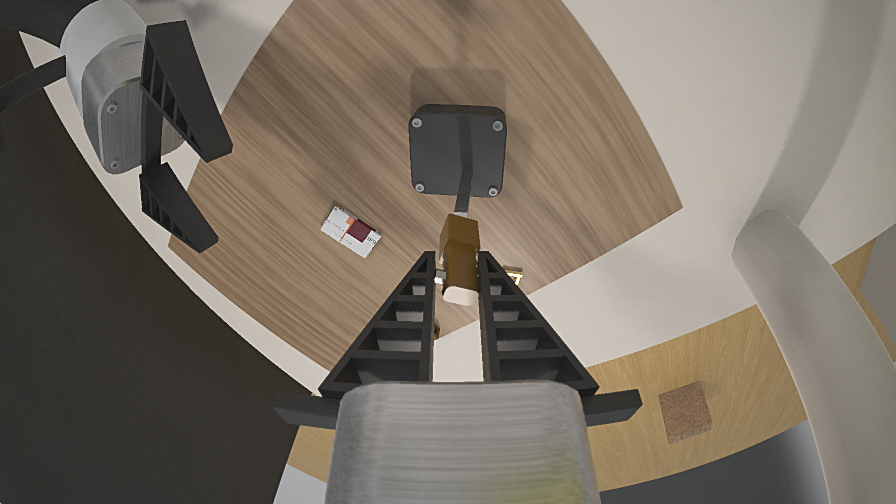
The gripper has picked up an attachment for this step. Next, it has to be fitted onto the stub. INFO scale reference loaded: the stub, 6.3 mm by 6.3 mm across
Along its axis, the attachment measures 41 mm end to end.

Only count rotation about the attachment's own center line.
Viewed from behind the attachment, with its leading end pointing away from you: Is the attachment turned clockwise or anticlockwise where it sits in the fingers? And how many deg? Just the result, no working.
clockwise, 18°
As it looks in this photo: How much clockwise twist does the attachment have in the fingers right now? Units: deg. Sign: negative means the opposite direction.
+18
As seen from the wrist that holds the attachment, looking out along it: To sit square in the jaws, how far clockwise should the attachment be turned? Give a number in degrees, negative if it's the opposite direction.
-18
